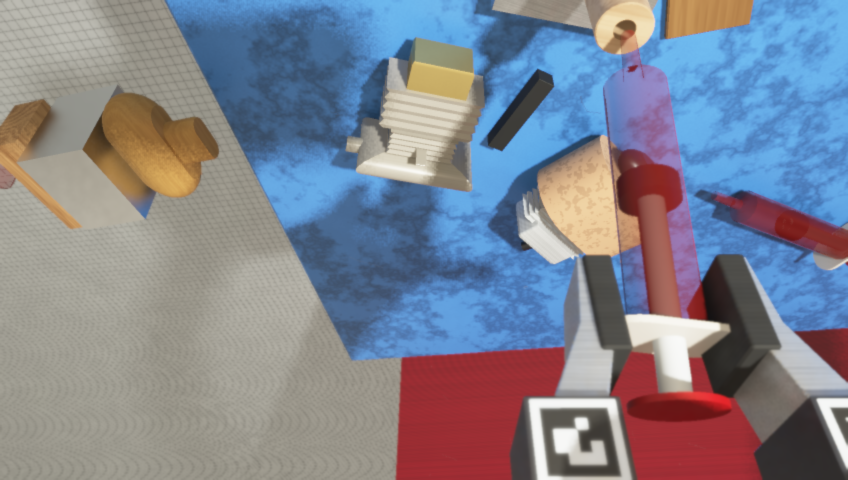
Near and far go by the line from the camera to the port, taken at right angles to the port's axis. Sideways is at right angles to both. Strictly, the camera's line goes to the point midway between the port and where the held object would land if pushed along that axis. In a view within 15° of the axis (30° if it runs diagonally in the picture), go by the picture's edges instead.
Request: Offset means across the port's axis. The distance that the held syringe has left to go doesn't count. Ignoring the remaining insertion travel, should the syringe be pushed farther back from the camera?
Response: No.

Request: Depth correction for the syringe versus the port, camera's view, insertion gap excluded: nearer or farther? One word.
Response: nearer

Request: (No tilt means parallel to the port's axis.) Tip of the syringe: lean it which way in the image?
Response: Left

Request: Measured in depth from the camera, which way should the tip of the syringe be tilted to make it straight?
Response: Away from the camera

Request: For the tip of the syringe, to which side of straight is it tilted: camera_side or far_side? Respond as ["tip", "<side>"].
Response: ["tip", "camera_side"]
